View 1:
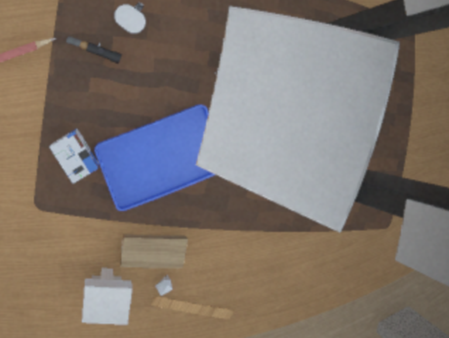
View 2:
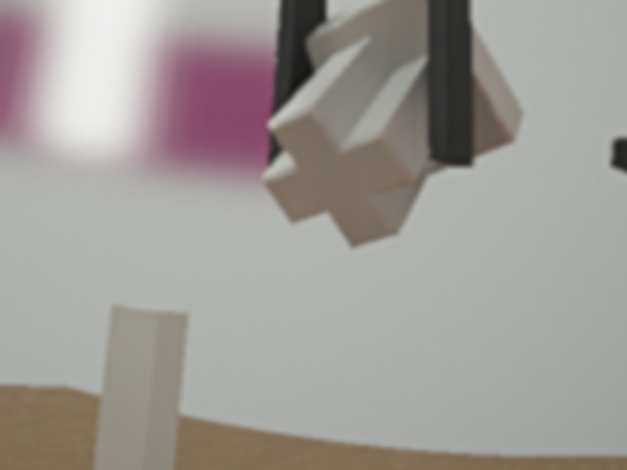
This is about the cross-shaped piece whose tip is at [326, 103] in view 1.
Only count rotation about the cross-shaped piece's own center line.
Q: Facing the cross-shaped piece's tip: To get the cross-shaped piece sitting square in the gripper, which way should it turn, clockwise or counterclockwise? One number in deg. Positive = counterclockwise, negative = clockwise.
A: -17

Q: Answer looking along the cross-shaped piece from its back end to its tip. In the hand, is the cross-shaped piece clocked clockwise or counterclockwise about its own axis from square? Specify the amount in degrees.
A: Clockwise, 17°

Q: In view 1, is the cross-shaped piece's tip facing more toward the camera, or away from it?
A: Away

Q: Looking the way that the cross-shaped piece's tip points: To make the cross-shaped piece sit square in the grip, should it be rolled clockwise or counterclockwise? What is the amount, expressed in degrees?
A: Counterclockwise, 17°
